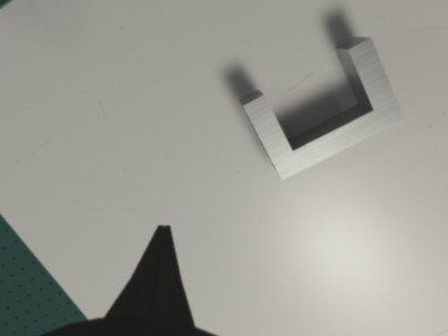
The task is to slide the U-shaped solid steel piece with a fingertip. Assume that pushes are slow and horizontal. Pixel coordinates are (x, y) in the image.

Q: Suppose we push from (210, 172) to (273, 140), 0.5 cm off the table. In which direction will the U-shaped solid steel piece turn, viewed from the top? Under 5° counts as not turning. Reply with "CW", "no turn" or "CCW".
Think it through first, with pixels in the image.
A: In the image, it goes mostly right.
The center of mass is at (322, 118). Projected to the push's height, it's at (318, 115).
The push's line passes through the center of mass.
Pushing right, through the center of mass, slides it with almost no turn.
Answer: no turn
